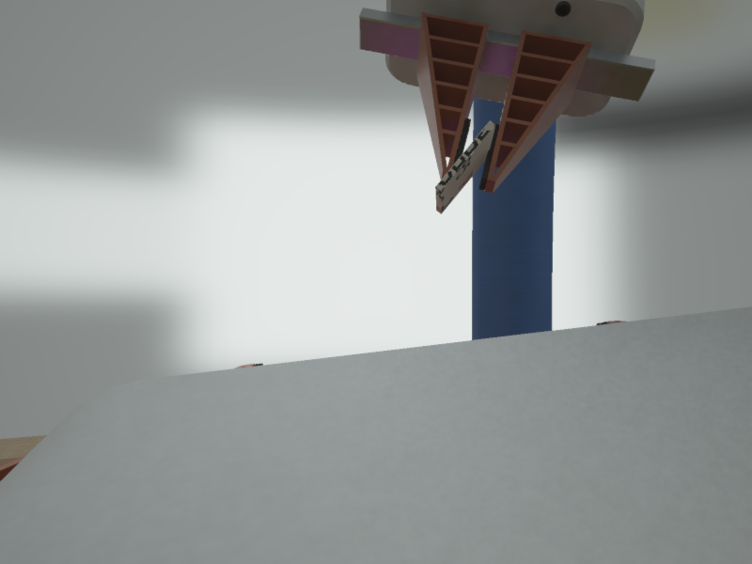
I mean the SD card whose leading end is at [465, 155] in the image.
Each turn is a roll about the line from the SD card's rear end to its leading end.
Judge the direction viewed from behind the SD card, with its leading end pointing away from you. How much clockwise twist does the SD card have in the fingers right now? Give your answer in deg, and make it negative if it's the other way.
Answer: -26

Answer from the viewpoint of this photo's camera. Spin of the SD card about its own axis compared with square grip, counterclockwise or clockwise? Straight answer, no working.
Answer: clockwise

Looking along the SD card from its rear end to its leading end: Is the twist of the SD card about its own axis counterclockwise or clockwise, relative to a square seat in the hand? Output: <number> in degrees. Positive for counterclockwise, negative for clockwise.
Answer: +26

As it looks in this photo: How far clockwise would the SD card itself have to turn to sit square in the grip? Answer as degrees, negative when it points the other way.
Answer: -26
